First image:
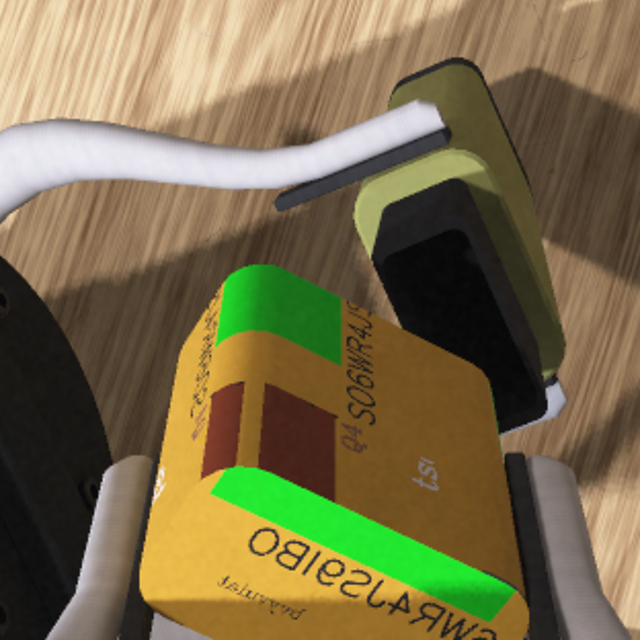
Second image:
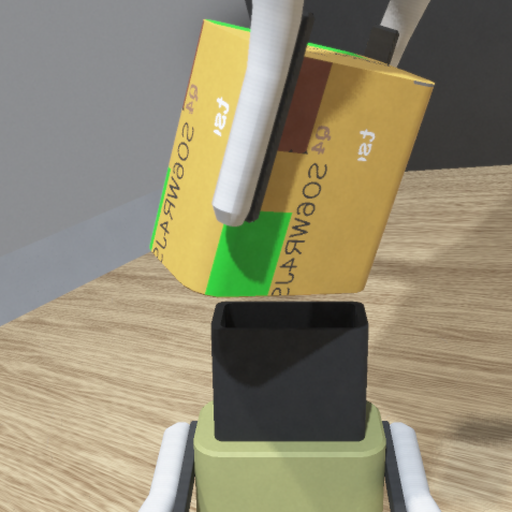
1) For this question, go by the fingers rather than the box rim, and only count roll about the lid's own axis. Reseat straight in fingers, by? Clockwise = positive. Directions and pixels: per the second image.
-30°

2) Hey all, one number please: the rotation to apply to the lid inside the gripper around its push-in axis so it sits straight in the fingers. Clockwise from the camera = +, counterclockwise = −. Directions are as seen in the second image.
-30°

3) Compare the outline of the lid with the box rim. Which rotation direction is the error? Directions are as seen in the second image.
Counterclockwise

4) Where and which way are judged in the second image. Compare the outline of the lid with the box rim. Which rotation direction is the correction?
Clockwise

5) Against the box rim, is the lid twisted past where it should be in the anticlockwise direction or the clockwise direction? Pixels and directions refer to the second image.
anticlockwise

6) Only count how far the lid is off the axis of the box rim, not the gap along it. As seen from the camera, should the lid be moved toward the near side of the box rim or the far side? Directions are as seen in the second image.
far

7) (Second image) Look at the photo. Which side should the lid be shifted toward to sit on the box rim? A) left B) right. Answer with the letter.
B

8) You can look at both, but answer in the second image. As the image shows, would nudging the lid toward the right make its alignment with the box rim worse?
No

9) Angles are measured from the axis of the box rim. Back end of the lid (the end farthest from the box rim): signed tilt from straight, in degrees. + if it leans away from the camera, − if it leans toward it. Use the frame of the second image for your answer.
-2°

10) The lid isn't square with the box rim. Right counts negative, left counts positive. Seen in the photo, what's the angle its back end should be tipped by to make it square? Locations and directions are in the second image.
16°

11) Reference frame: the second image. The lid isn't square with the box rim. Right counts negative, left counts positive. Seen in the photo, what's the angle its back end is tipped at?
-16°
